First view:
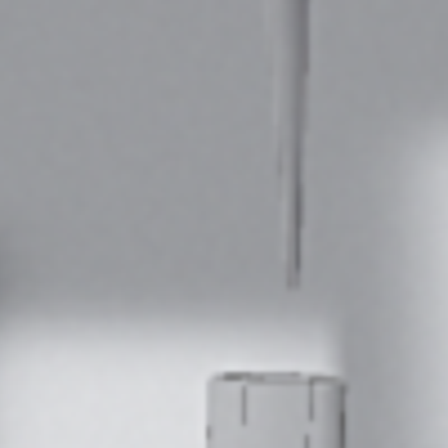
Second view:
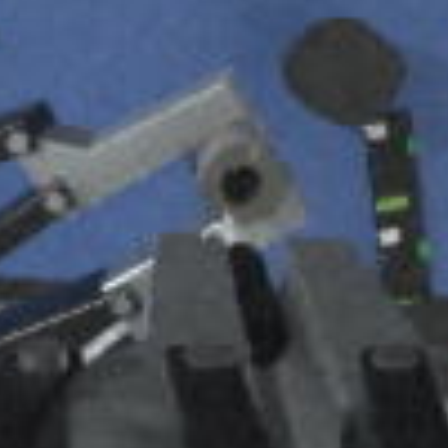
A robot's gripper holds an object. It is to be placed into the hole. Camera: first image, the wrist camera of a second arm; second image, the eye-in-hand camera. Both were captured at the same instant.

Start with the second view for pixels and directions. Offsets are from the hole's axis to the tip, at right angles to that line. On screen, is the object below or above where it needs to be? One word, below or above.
below
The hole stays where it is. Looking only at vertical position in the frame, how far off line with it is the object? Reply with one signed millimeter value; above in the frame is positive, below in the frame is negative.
-3 mm
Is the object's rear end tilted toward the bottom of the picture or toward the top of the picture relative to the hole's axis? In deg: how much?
Up, 2°
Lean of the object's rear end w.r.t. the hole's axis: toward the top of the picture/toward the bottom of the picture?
Up
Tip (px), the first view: [292, 288]
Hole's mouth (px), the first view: [277, 377]
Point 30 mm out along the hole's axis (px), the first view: [281, 130]
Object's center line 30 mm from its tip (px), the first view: [287, 36]
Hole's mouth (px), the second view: [242, 186]
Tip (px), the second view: [226, 215]
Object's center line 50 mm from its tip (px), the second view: [244, 286]
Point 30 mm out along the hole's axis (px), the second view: [254, 222]
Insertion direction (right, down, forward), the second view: [0.05, -0.12, 0.99]
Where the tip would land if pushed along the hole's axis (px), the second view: [223, 202]
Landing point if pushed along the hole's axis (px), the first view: [290, 381]
